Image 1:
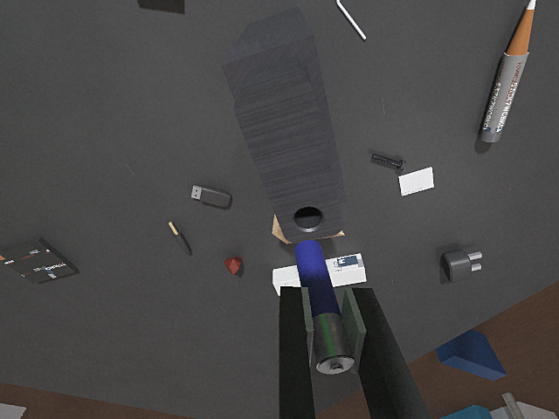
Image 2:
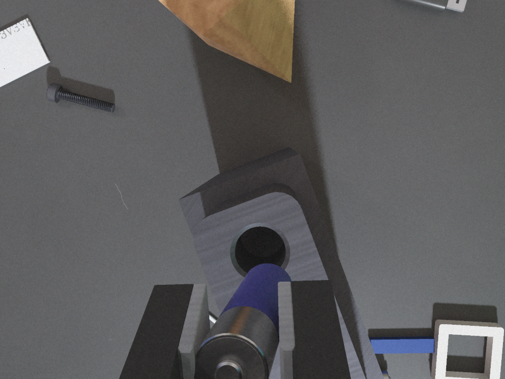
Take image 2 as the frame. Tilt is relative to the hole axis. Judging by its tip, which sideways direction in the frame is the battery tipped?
Right
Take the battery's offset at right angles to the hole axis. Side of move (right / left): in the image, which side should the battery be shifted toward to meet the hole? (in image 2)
Left
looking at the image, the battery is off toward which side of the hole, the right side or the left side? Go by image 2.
the right side
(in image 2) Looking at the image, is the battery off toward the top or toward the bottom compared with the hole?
It's off toward the bottom of the image.
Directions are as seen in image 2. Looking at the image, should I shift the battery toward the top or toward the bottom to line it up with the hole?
Shift it toward the top of the image.
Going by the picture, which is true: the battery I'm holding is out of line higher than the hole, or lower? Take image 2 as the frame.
lower
